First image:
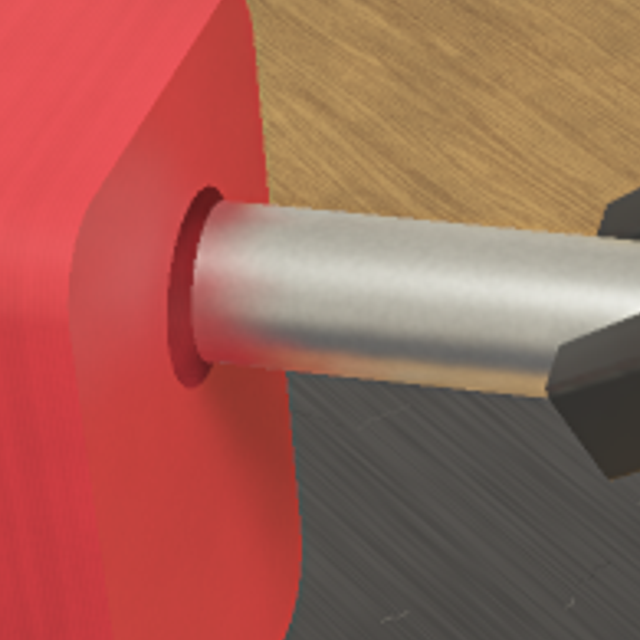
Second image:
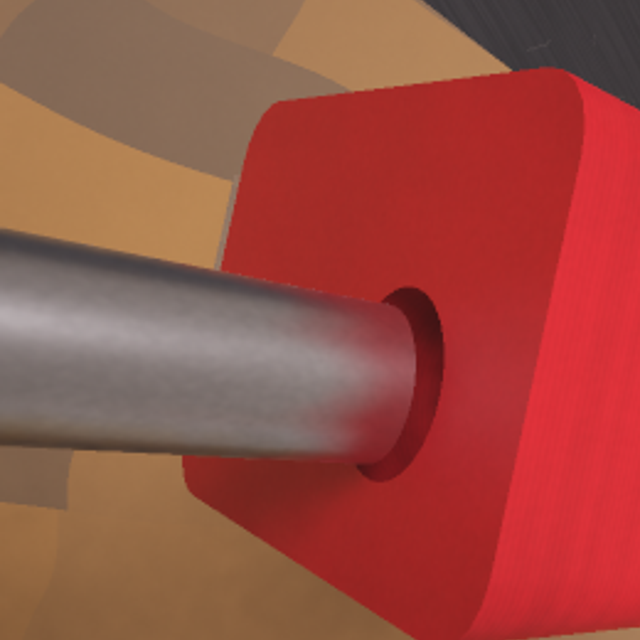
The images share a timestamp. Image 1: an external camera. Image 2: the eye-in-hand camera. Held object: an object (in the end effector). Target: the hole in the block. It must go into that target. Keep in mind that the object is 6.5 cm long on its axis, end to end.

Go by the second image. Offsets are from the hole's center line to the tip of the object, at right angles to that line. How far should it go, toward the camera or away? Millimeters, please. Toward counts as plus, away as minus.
-0.7 mm
